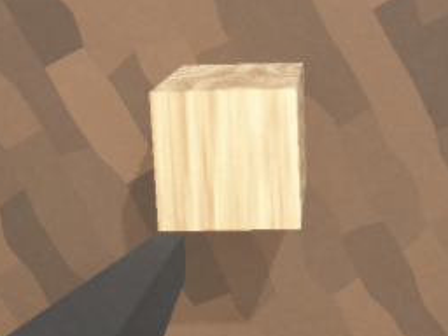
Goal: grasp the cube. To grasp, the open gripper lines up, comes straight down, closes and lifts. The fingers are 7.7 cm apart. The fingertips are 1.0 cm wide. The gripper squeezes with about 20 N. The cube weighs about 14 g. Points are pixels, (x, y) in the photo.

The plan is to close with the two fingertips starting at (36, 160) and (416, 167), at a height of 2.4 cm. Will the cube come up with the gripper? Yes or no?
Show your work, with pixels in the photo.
Way in: clear.
The fingers overlap it by 0.4 cm from their tips.
Width at the pads: 2.7 cm
Once gripped, the pads press on it head-on.
Weight: about 14 g
Center of mass: (236, 140), 0.2 cm horizontally from the middle of where it's gripped
The pads can hold that.
Answer: Yes
